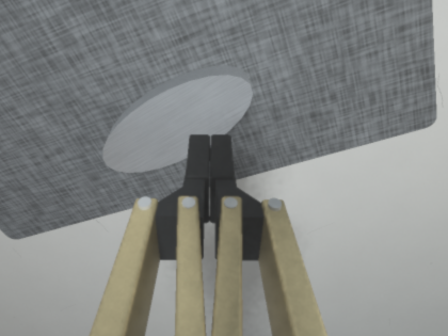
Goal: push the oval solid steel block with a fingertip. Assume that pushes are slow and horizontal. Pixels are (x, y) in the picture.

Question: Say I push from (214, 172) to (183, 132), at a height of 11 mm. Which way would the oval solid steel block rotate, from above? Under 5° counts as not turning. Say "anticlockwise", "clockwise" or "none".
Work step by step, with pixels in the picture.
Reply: In the picture, it goes mostly up.
The center of mass is at (174, 122).
The push's line passes through the center of mass.
Pushing up, through the center of mass, slides it with almost no turn.
Answer: none
